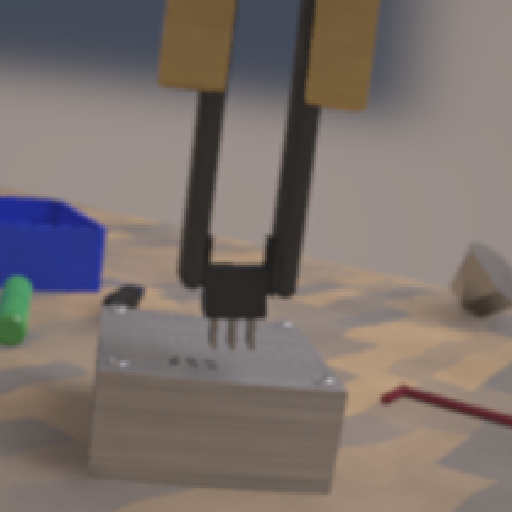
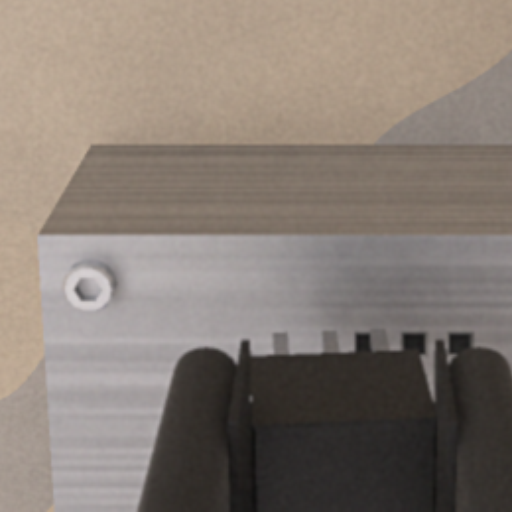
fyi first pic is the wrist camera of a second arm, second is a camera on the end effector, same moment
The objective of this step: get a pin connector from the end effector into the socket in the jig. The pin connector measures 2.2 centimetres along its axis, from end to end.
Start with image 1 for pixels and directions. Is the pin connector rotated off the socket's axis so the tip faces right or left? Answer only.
right
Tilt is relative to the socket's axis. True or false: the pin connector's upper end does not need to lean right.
false
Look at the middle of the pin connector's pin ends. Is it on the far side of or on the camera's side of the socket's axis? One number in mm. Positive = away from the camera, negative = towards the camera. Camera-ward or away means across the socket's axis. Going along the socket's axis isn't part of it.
-3.0
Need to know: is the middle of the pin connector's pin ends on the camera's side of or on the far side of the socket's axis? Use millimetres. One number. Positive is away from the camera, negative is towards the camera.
-3.0
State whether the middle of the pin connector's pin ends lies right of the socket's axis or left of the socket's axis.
right
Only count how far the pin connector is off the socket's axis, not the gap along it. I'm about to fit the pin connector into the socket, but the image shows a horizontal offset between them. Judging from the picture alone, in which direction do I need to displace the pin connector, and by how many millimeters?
Left, 9.8 mm.
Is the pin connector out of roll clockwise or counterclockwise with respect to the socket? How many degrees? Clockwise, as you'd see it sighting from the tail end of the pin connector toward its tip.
0.0°
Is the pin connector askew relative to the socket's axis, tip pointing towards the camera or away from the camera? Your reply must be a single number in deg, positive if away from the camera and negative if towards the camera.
0.8
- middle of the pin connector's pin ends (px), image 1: [230, 346]
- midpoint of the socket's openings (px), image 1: [192, 362]
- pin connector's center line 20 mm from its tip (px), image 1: [235, 273]
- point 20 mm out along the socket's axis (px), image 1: [201, 291]
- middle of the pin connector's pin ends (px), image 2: [329, 359]
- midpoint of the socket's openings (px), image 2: [413, 365]
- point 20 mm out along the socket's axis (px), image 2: [425, 468]
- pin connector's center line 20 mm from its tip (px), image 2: [343, 467]
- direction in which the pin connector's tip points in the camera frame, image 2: [-0.08, -0.24, 0.97]
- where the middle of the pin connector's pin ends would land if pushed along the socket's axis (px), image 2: [329, 329]
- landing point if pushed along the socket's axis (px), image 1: [227, 369]
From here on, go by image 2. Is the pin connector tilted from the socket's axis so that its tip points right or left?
left
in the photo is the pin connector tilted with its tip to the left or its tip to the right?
left
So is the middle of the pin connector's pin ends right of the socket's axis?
no
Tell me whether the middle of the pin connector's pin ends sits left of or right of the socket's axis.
left
